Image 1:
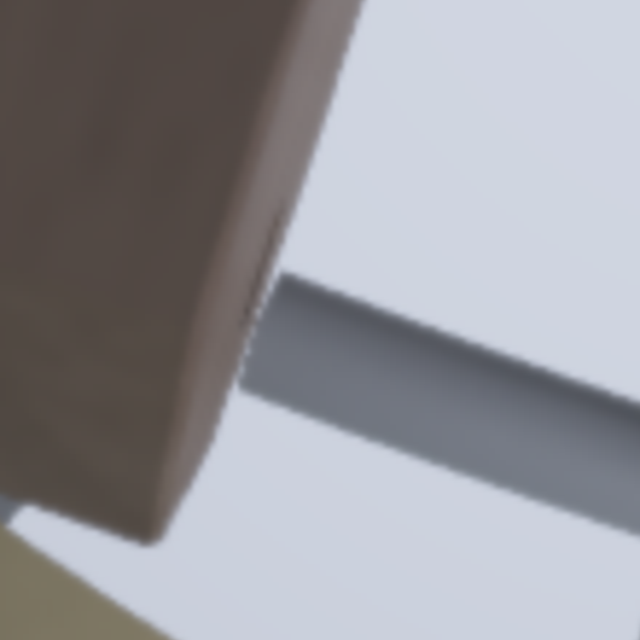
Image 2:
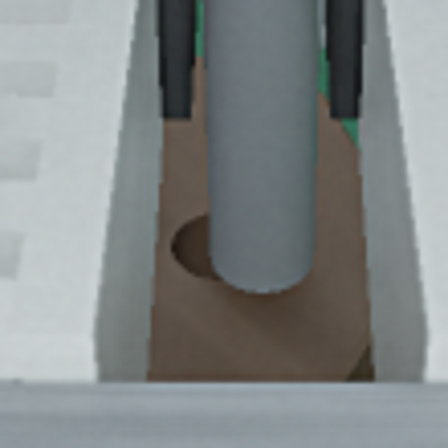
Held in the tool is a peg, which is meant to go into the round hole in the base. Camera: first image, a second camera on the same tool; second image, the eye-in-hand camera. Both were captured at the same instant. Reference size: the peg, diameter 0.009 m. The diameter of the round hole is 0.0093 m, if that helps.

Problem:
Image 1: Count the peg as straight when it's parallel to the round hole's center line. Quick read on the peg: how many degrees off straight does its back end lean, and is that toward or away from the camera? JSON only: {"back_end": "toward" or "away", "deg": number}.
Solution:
{"back_end": "toward", "deg": 3}
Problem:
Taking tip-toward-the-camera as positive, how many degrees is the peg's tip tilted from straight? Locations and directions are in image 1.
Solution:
-3 degrees
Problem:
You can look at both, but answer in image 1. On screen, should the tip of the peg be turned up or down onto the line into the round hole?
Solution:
down
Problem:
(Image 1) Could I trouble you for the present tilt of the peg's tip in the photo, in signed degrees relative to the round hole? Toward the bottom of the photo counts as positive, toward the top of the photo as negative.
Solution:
-2°
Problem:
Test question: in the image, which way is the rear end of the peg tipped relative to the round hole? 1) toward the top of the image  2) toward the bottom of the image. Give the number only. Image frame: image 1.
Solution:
2
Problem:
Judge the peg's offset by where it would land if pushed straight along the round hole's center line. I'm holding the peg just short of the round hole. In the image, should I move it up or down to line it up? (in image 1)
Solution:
up
